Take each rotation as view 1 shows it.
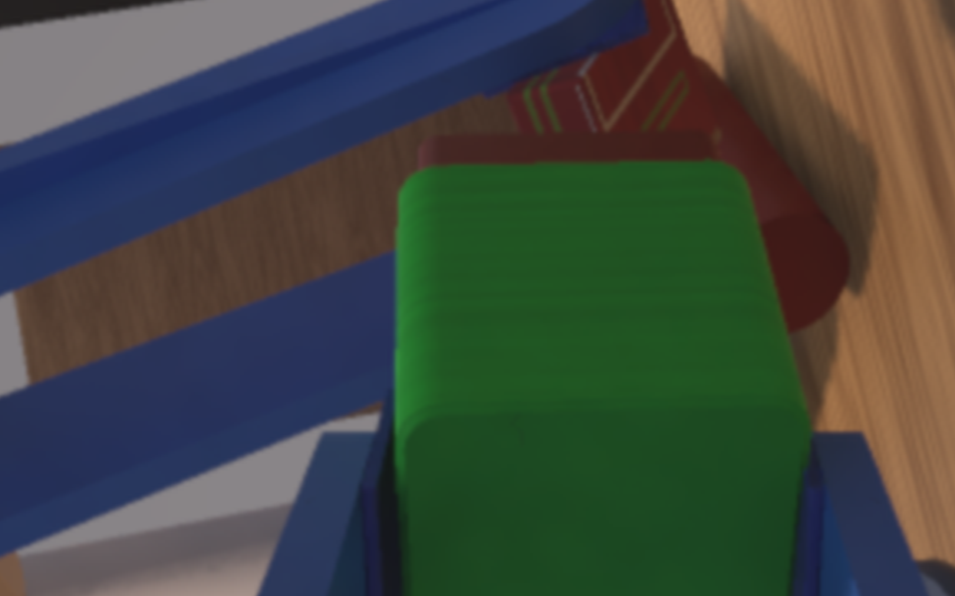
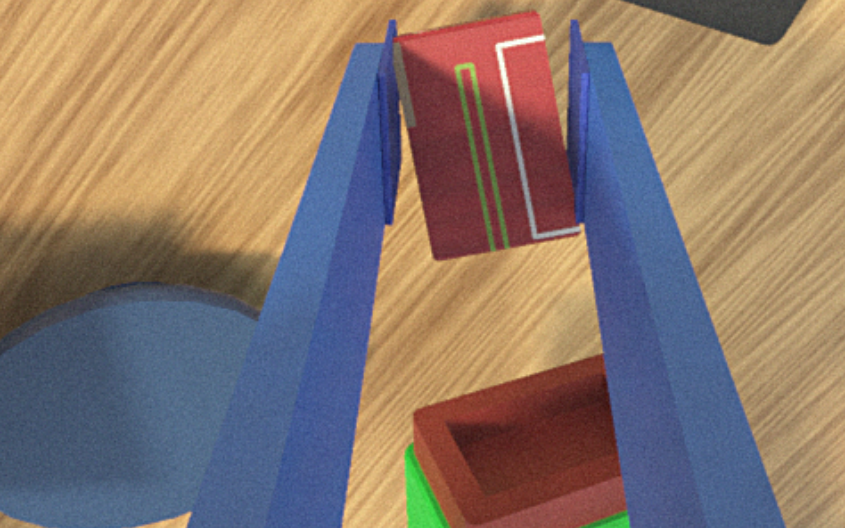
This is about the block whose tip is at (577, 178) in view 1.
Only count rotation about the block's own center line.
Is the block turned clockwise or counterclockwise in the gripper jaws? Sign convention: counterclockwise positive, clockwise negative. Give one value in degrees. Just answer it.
2
